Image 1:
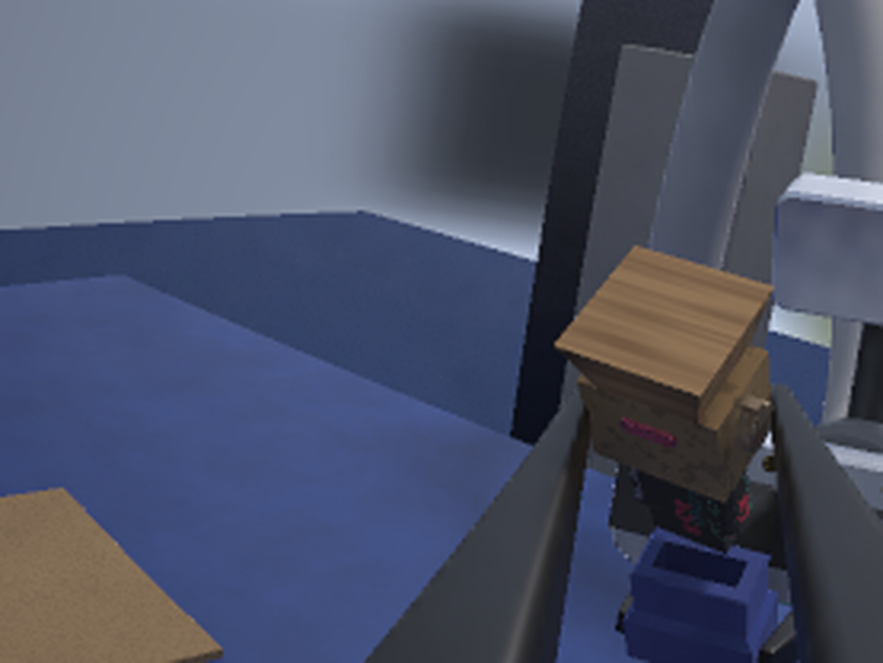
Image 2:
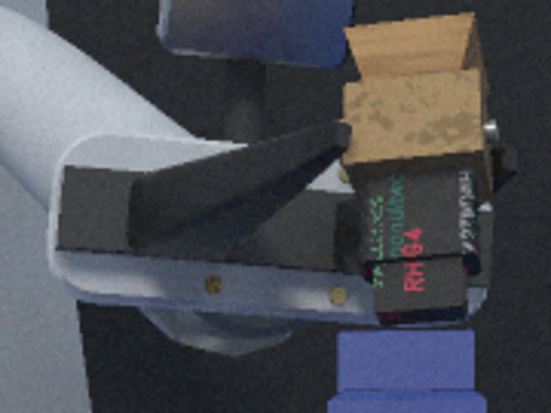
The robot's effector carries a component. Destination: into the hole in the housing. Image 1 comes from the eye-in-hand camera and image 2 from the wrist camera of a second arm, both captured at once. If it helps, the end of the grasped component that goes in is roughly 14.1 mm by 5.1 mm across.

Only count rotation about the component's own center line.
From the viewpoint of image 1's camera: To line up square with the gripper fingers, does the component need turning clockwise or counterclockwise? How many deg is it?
Counterclockwise, 29°
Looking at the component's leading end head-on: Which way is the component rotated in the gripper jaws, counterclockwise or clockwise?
Counterclockwise
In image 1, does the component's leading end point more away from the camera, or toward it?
Away
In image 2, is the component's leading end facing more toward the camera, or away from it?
Toward
